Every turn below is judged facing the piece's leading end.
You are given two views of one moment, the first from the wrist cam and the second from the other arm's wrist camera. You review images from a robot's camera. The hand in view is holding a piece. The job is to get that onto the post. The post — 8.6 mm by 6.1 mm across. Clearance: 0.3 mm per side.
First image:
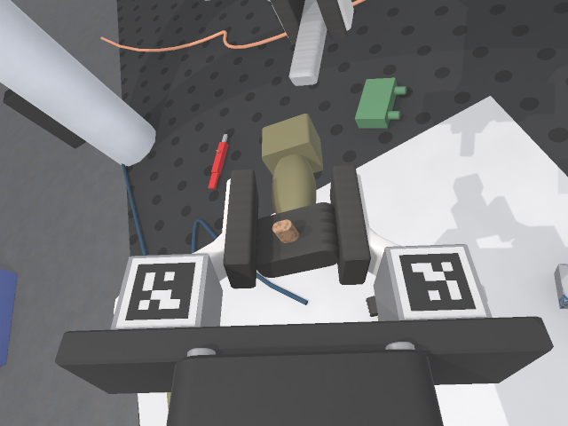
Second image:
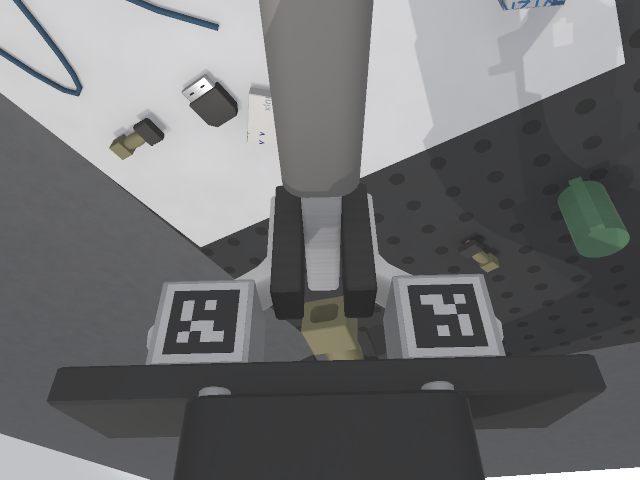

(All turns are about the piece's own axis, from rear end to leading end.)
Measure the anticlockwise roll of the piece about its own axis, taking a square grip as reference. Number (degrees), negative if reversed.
-20
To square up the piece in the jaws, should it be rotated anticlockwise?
yes
